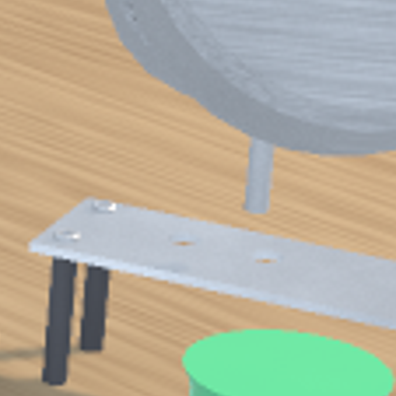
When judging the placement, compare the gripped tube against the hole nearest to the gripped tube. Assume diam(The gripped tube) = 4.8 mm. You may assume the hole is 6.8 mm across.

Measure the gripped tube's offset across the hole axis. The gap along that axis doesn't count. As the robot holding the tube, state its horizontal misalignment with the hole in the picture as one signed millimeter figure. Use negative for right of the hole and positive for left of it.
+3.2 mm
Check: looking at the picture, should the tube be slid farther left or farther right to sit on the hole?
Farther right
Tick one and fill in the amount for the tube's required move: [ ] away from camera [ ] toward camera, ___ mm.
Away from camera, 3.9 mm
